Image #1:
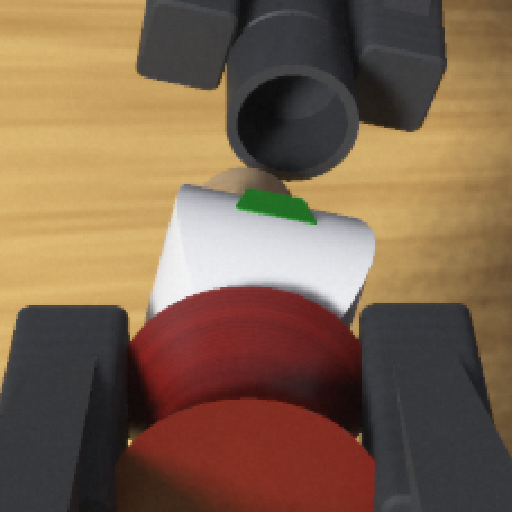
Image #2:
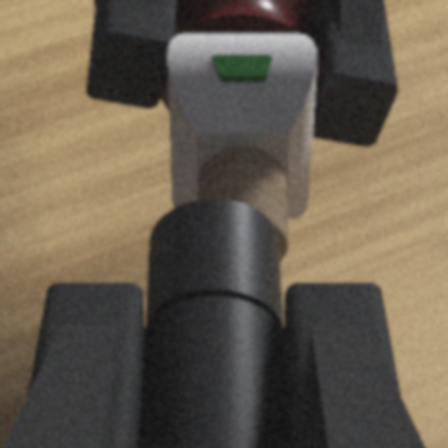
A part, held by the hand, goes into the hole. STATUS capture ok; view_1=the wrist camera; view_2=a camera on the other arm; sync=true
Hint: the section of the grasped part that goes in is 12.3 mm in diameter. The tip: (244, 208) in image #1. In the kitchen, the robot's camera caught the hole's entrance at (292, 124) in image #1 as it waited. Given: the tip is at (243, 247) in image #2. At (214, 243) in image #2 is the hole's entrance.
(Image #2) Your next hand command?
Shift the part 4 mm left and 9 mm towards the camera. Then slide it straight in.
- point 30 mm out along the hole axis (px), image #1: (300, 267)
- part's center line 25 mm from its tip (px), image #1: (244, 339)
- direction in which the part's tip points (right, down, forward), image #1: [-0.02, -0.42, 0.91]
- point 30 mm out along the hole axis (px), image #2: (214, 83)
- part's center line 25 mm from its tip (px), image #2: (240, 117)
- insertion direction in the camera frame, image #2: [0.00, 0.60, -0.80]
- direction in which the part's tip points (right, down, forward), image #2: [0.00, 0.60, -0.80]
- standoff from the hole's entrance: 7 mm
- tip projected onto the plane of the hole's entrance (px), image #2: (244, 289)
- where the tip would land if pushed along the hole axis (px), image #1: (244, 177)
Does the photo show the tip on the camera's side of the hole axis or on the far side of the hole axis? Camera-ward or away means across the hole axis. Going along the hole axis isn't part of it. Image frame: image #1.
far side
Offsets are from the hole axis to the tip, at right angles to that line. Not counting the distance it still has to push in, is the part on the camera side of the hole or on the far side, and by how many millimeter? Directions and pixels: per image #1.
On the far side, 7 mm.
